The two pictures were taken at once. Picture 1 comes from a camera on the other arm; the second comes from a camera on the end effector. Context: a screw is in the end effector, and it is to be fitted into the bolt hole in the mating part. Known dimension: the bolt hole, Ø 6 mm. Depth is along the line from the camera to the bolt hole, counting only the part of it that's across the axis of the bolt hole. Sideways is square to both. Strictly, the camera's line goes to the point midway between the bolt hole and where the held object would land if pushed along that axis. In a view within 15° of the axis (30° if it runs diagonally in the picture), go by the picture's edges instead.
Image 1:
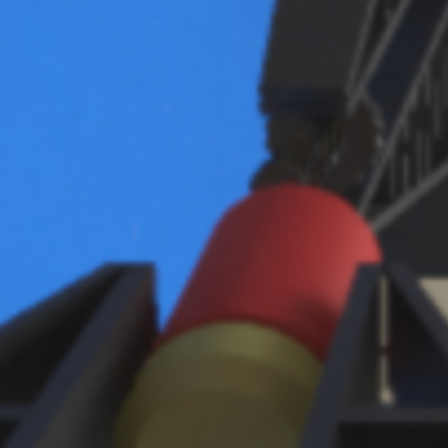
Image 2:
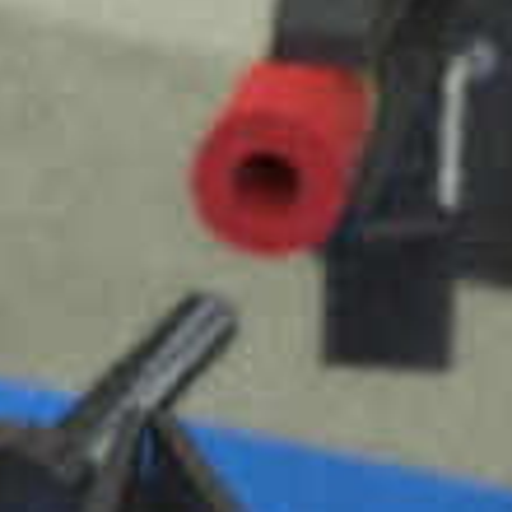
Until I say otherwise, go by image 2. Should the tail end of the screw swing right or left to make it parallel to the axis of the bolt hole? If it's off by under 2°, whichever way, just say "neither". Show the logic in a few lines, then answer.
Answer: Tip at (207, 320)
20 mm back along its center line: (98, 432)
If it were straight, that would be at (151, 437)
The difference has a component of 50.0 px left
At about 15.75 px/mm, that's 50.0 / 15.75 = 3.2 mm
Its tail end leans asin(3.2 / 20) = 9° that way, so its tip points right
=> Right
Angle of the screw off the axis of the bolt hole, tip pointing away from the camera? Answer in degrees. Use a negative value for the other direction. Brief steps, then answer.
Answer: Tip at (207, 320)
20 mm back along its center line: (98, 432)
If it were straight, that would be at (151, 437)
The difference has a component of 21.2 px farther from the camera
At about 13.93 px/mm, that's 21.2 / 13.93 = 1.5 mm
Its tail end leans asin(1.5 / 20) = 4° that way, so its tip points closer to the camera
=> -4
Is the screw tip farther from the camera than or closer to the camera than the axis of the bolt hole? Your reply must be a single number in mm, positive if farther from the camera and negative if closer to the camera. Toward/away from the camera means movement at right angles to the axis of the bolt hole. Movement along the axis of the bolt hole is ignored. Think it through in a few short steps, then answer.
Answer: Image 2: tip at (207, 320), bolt hole at (266, 185)
Image 1: tip at (277, 189), bolt hole at (292, 267)
Let g be the gap along the axis, d the offset away from image 2's camera, and s the offset to the right in image 2
s ≈ 0.5 mm
In image 2 it looks 10.8 mm out along the axis: 0.34 g + 0.94 d = 10.8
In image 1 it looks 5.7 mm out along the axis: 0.4 g - 0.64 d + 0.65 s = 5.7
Solving: g = 20.2 mm, d = 4.2 mm
=> +4.2
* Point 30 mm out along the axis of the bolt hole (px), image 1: (339, 138)
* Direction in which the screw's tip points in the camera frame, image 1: [0.01, 0.11, -0.99]
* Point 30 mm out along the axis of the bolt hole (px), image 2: (200, 319)
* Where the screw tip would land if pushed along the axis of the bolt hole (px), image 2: (250, 231)
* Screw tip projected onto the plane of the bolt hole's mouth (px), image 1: (237, 283)
